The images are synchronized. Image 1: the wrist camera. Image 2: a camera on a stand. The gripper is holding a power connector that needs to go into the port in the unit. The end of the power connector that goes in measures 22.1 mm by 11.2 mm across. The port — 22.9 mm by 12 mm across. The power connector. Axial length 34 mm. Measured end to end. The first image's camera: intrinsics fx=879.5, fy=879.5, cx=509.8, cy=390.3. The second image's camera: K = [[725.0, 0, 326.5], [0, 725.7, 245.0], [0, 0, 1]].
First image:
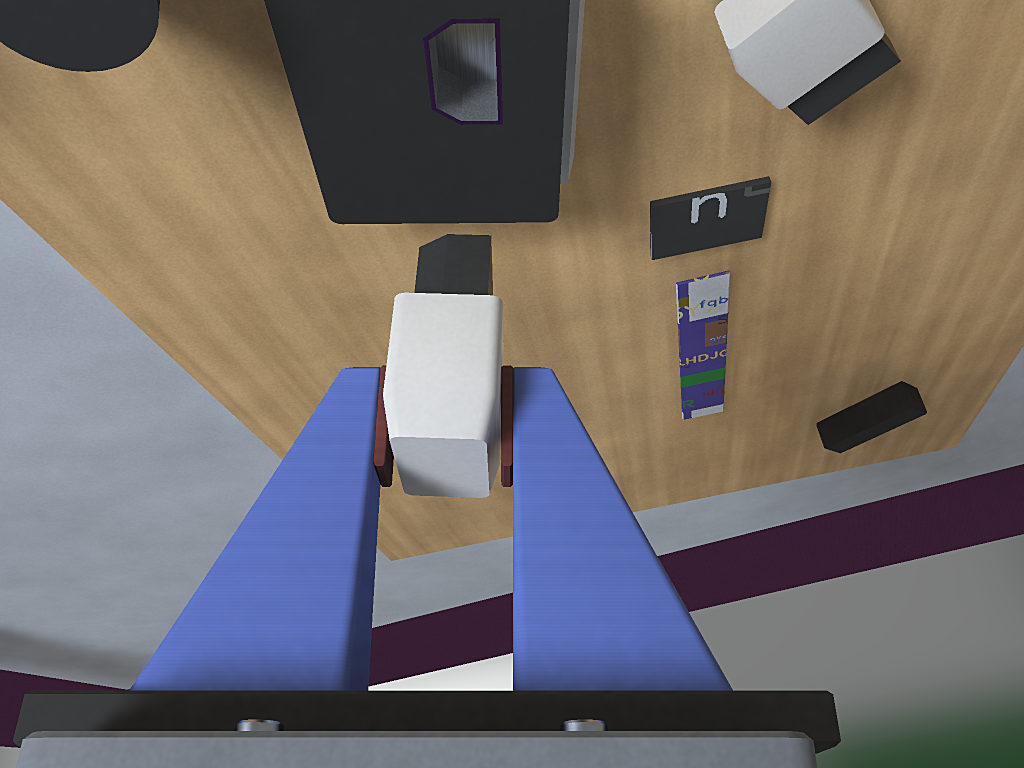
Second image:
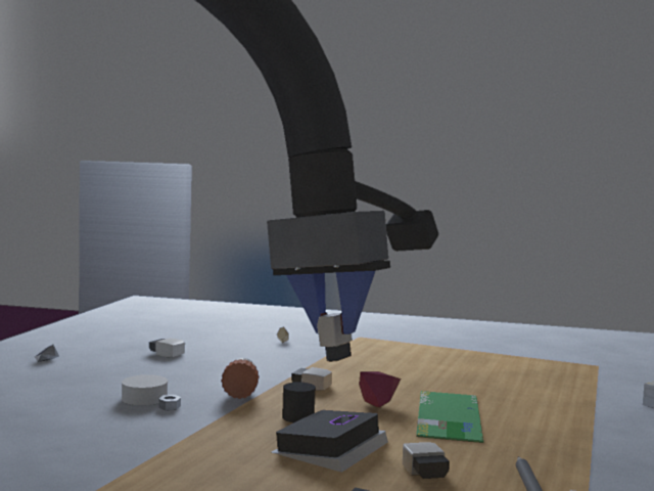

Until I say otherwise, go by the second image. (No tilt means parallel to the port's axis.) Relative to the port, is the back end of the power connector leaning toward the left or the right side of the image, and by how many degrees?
Toward the left side, 2 degrees
